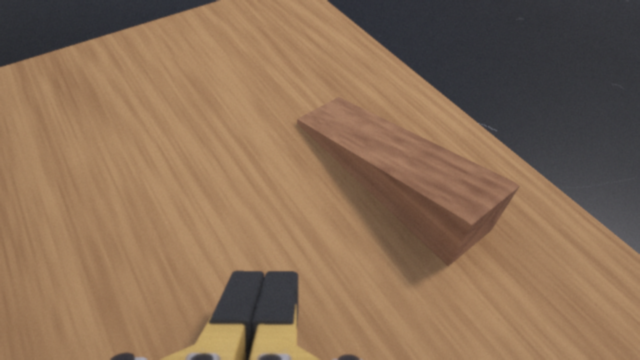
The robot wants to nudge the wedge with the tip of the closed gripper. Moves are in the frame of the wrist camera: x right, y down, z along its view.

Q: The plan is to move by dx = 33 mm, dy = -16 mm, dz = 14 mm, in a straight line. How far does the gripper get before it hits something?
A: All the way

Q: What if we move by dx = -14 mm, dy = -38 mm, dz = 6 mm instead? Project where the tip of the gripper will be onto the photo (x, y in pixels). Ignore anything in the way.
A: [224, 167]

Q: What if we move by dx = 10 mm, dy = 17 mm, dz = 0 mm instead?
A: [297, 350]
